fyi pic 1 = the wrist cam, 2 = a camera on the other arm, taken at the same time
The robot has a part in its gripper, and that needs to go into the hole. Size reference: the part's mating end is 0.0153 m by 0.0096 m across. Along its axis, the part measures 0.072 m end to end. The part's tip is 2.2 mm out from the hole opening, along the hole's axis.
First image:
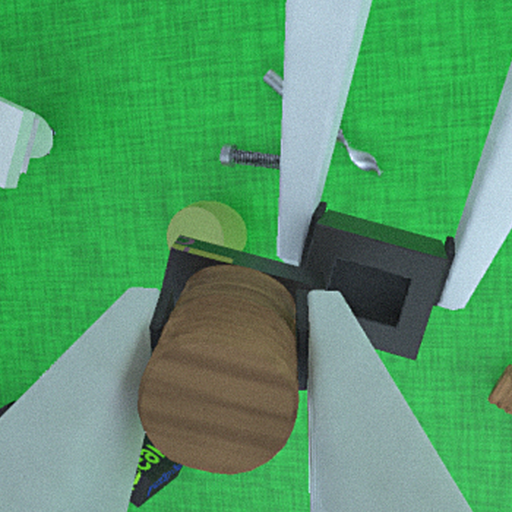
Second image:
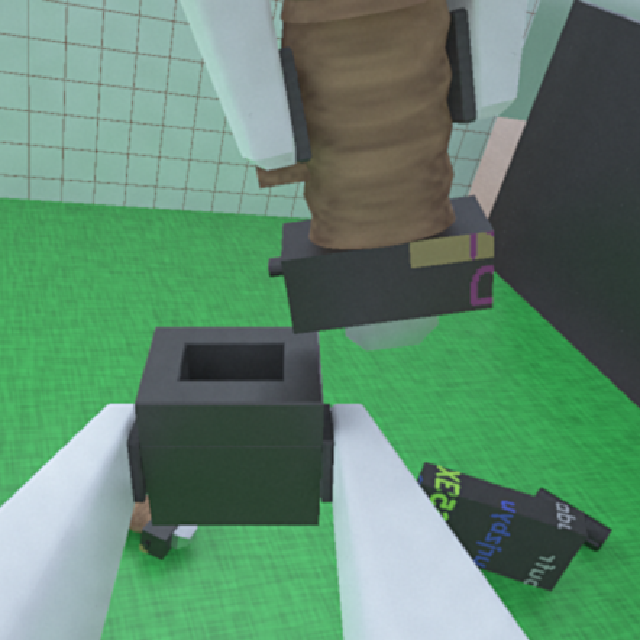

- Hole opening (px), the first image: [366, 293]
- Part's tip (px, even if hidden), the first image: [245, 277]
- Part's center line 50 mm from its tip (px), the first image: [229, 353]
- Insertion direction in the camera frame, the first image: [0.14, -0.24, 0.96]
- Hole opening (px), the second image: [233, 361]
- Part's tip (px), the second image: [391, 339]
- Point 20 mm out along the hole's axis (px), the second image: [227, 252]
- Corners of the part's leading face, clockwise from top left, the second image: [364, 334], [414, 327], [418, 344], [366, 350]
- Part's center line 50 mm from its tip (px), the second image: [363, 21]
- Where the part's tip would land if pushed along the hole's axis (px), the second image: [389, 350]
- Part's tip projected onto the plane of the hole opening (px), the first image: [247, 275]
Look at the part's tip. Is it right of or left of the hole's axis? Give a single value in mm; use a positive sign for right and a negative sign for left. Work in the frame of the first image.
-27.5
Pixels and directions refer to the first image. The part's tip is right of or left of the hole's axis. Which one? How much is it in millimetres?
Left, 27.5 mm
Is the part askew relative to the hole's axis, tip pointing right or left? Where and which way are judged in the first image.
Left
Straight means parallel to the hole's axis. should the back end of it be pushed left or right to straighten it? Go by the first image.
left
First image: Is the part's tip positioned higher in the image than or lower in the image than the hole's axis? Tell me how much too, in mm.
Higher, 3.3 mm
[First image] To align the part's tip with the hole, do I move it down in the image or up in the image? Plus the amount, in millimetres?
Down, 3.3 mm
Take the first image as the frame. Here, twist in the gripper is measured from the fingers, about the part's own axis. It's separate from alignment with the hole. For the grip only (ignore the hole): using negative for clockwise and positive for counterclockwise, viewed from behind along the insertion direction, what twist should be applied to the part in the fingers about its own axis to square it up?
14°
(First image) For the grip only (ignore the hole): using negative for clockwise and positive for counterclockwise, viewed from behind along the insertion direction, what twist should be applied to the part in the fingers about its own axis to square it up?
14°
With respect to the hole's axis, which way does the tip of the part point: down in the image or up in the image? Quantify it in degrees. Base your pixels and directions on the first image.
Up, 3 deg
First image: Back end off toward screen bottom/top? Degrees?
Toward screen bottom, 3°
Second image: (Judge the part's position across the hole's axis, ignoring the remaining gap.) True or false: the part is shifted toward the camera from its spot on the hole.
False
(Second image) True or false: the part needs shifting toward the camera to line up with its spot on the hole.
True
